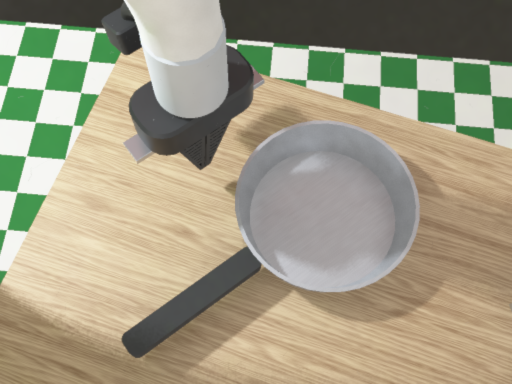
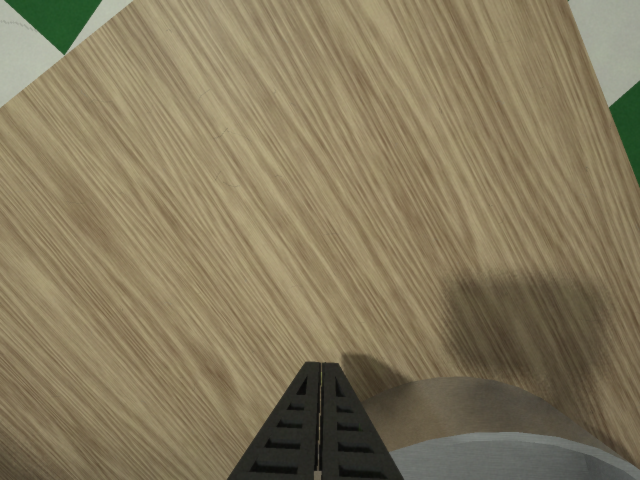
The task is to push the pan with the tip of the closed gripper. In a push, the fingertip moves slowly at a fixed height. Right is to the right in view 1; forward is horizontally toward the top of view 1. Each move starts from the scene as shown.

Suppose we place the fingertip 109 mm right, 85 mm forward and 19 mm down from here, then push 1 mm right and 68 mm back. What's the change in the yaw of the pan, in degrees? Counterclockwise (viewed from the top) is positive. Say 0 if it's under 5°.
0

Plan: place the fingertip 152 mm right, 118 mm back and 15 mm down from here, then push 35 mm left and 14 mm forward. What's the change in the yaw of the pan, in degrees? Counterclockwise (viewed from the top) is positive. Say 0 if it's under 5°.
-12

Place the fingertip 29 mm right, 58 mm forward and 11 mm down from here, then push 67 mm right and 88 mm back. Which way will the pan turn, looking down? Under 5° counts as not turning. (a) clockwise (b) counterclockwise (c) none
c

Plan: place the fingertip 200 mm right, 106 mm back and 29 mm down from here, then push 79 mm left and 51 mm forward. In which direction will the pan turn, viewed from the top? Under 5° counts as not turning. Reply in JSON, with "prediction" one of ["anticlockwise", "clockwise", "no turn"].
{"prediction": "no turn"}

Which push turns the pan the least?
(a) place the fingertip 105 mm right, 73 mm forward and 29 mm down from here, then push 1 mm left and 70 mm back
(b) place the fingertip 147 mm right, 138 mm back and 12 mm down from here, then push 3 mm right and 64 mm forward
(a)
